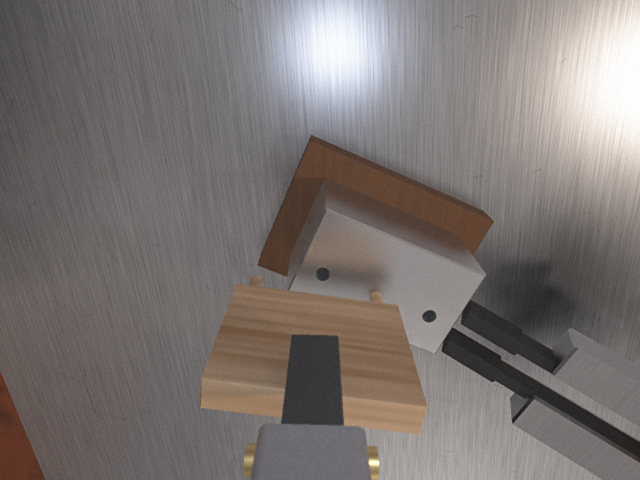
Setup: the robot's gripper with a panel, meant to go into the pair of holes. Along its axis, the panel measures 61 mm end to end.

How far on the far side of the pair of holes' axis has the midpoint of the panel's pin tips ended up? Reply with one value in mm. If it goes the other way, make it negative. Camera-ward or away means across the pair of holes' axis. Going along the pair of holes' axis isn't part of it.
-6

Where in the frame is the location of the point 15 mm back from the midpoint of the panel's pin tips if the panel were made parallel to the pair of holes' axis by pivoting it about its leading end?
(315, 309)

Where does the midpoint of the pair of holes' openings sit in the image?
(377, 295)

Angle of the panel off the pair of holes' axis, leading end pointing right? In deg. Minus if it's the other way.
0

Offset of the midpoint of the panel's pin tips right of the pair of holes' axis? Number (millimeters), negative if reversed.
-22

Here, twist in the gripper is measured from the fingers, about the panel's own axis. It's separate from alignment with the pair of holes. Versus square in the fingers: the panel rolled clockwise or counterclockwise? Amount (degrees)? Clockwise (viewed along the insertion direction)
7 deg clockwise

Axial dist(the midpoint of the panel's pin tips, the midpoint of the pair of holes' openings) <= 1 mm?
yes

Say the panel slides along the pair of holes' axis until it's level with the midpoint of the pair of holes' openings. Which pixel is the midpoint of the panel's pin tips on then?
(316, 287)

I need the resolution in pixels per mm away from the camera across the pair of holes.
2.4

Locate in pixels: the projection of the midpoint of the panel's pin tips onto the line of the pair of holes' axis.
(377, 295)

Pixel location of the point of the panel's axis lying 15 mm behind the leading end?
(315, 309)

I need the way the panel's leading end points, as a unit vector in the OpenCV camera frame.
[0.01, -0.38, 0.92]

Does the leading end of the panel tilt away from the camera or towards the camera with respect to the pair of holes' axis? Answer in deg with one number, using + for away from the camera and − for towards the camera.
0

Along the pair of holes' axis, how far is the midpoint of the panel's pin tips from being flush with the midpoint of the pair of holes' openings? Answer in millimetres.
0 mm

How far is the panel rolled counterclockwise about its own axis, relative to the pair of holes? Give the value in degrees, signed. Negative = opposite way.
+15

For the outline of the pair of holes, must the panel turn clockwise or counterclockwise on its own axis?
clockwise

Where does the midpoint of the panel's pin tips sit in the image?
(316, 288)
